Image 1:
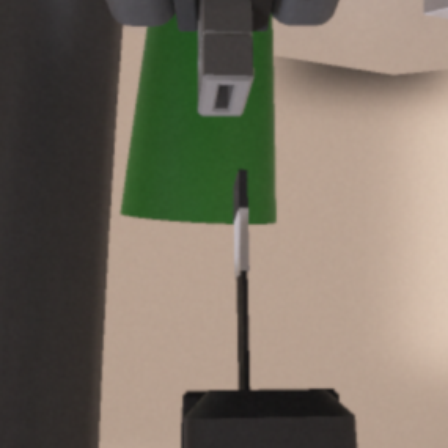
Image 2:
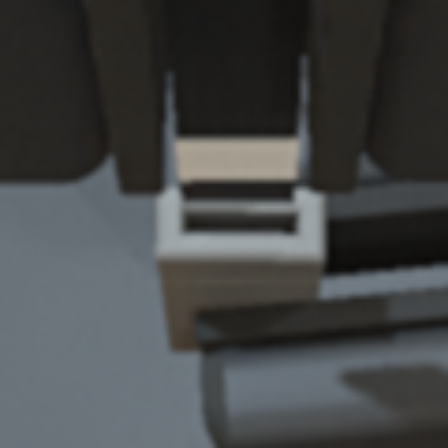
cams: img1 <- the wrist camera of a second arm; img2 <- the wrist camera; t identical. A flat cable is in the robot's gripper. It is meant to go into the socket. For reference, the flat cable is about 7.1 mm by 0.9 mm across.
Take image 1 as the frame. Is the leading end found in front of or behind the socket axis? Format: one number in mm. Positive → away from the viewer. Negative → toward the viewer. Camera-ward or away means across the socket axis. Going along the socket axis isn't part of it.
0.3
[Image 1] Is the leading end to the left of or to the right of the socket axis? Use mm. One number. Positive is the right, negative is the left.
1.6
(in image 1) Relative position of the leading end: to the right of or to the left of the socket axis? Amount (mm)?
Right, 1.6 mm
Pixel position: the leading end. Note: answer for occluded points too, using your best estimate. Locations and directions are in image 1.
(240, 178)
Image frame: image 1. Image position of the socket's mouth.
(224, 99)
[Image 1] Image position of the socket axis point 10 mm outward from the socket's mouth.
(225, 188)
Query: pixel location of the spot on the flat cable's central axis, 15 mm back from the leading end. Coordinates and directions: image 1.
(242, 327)
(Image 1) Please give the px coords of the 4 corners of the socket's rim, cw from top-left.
(219, 85), (234, 85), (228, 111), (214, 111)
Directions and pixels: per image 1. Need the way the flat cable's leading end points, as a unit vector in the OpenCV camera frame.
[-0.01, -0.92, 0.38]
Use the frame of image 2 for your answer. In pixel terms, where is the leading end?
(237, 196)
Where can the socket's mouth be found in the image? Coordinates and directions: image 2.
(240, 221)
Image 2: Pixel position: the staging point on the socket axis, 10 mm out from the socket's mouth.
(240, 166)
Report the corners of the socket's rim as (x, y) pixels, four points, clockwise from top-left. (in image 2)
(183, 209), (298, 210), (298, 232), (183, 231)
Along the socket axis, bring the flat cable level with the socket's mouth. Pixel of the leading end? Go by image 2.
(238, 243)
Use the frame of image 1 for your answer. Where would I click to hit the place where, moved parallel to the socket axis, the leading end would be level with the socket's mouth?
(238, 99)
